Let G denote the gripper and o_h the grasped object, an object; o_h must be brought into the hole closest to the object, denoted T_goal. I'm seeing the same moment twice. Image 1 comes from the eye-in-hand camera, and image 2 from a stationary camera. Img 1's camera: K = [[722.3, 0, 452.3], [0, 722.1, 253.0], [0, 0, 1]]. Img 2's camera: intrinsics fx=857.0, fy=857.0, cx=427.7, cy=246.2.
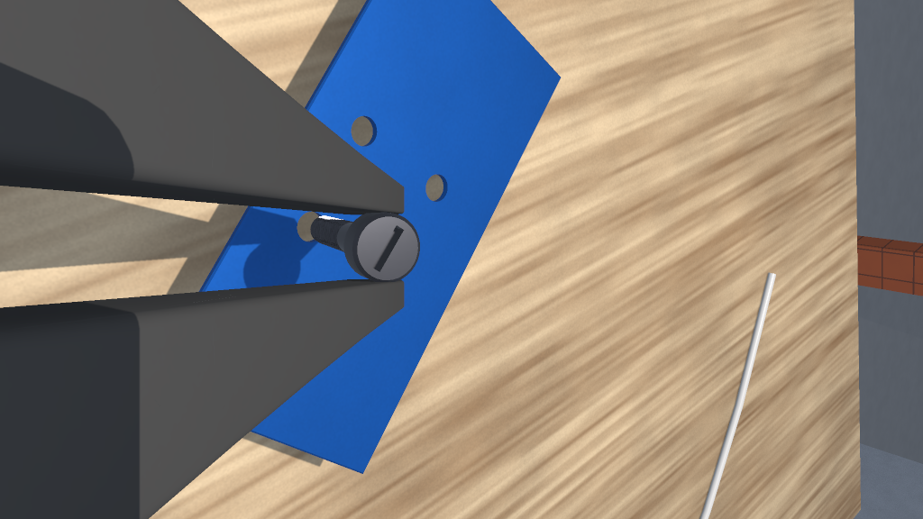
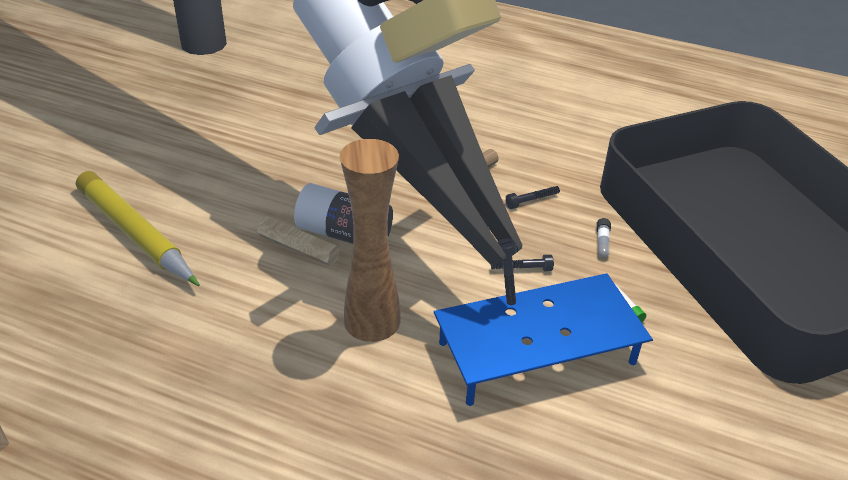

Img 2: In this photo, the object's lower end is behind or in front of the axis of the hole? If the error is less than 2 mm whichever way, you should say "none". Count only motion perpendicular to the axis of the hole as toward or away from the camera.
none
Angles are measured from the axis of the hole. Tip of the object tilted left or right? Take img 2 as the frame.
Right
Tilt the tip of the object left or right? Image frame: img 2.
Left
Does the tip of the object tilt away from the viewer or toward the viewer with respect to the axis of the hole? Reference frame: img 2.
toward
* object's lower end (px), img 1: [323, 229]
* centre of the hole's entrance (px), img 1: [311, 226]
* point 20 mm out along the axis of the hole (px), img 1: [358, 238]
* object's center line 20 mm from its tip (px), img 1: [349, 237]
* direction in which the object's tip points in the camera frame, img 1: [-0.41, -0.10, 0.91]
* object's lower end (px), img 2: [511, 302]
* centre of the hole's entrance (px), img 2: [510, 311]
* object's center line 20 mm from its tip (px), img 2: [508, 274]
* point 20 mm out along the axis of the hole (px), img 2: [514, 287]
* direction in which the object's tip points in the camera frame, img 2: [0.12, 0.86, 0.50]
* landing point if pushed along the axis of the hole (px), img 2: [510, 310]
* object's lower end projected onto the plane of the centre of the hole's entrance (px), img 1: [308, 225]
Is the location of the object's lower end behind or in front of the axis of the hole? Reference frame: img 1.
in front
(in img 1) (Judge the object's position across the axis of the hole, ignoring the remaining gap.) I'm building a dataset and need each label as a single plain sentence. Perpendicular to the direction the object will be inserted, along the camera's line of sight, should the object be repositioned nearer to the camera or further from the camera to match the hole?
It should be repositioned further from the camera.
